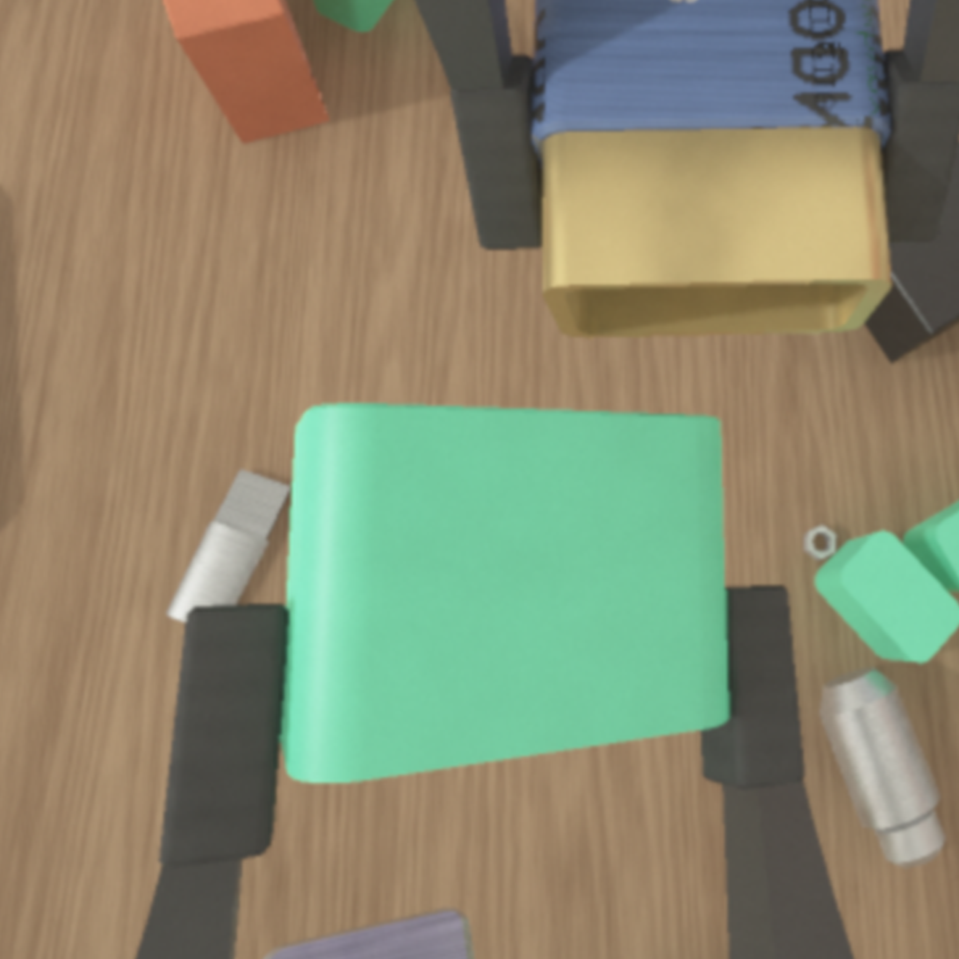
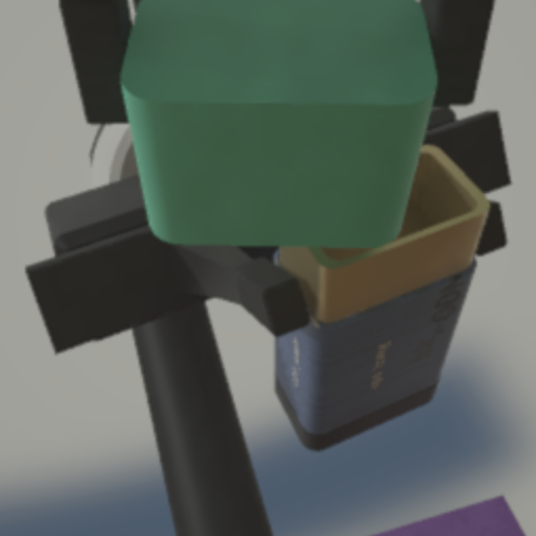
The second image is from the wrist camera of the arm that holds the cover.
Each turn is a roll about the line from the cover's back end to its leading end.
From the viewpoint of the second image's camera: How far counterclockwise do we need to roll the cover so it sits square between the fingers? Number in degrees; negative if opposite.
4
